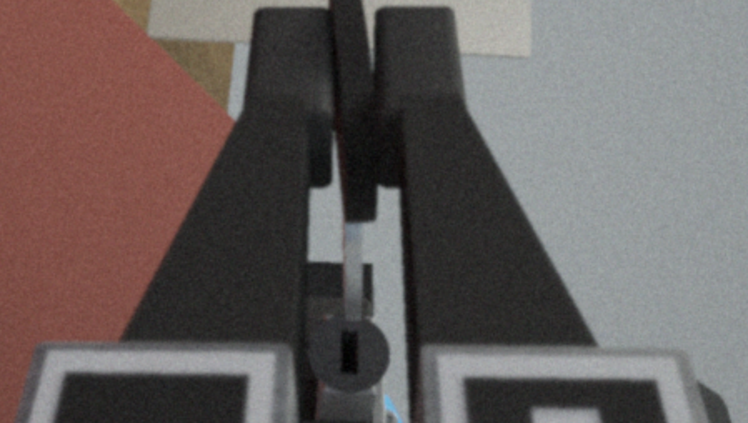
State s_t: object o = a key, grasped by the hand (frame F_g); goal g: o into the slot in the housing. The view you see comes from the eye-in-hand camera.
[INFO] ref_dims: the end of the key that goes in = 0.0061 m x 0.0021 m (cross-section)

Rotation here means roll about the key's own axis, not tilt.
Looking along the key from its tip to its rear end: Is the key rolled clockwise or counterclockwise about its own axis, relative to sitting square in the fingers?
clockwise
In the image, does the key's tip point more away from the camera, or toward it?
away
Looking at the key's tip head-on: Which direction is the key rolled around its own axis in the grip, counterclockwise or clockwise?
clockwise
